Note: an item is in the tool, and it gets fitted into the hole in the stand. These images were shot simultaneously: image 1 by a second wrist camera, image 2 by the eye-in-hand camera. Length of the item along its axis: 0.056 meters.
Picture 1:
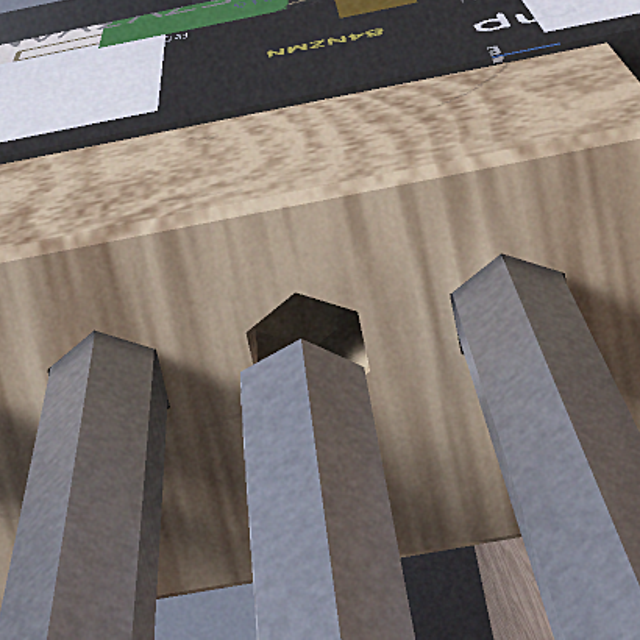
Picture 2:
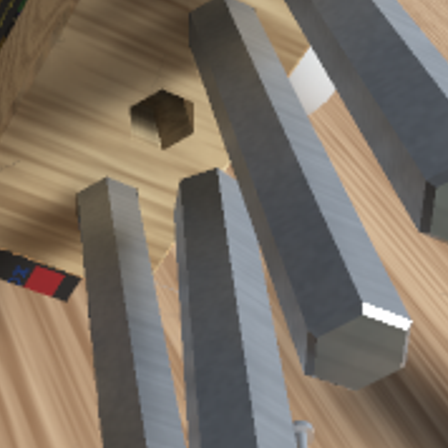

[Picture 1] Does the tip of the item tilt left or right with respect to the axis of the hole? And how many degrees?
left, 1°
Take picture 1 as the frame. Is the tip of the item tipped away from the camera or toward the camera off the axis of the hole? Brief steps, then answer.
If it were straight, the item would be seen about 26° from end-on
It's seen about 33° from end-on
Its tail end leans 33 - 26 = 7° away from the camera, so its tip points toward the camera
Answer: toward
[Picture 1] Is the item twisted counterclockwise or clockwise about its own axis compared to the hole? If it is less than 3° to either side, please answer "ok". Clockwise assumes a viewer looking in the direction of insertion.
clockwise
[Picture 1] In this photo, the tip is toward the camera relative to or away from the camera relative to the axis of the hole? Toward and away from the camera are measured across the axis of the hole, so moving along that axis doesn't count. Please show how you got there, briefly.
Picture 1: tip at (302, 395), hole at (308, 351)
Picture 2: tip at (209, 197), hole at (162, 120)
Let g be the gap along the axis, d the offset away from picture 1's camera, and s the offset to the right in picture 1
s ≈ -0.6 mm
In picture 1 it looks 2.3 mm out along the axis: 0.42 g + 0.91 d + 0.01 s = 2.3
In picture 2 it looks 8.7 mm out along the axis: 0.55 g - 0.61 d + 0.57 s = 8.7
Solving: g = 12.7 mm, d = -3.3 mm
Answer: toward
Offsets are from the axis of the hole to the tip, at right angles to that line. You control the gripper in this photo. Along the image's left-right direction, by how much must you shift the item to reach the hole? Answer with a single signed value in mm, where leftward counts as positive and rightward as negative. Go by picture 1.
-0.6 mm
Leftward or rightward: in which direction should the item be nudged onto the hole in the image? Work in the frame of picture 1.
Rightward
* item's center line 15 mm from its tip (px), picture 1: (324, 568)
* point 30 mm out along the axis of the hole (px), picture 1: (339, 620)
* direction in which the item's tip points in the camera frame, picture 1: [0.03, -0.39, 0.92]
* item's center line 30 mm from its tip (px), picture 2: (238, 425)
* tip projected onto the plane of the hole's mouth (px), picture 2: (189, 129)
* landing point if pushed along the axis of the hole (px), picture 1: (292, 304)
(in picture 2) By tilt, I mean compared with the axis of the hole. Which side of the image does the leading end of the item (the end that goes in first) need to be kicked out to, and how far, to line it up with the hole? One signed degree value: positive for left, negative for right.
5°
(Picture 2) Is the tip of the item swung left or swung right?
It's swung right.
